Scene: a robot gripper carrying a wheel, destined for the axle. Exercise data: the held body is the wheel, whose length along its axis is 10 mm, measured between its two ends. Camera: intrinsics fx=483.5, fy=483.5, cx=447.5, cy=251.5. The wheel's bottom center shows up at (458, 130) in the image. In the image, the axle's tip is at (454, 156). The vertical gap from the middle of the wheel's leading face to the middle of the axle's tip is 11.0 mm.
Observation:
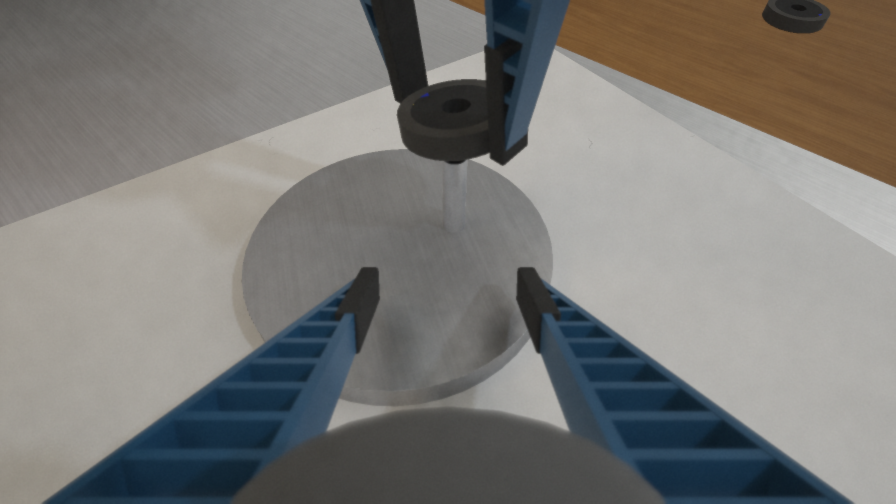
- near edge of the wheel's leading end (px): (457, 162)
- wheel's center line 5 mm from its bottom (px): (457, 117)
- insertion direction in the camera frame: [0.00, 0.64, 0.77]
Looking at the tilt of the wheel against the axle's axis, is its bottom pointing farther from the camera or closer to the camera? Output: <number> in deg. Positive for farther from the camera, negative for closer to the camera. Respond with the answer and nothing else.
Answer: -7
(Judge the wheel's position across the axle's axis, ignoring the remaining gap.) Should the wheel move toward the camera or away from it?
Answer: toward
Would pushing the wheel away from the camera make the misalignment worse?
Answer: Yes
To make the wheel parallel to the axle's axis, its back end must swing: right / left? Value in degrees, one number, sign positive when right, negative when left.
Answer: 7
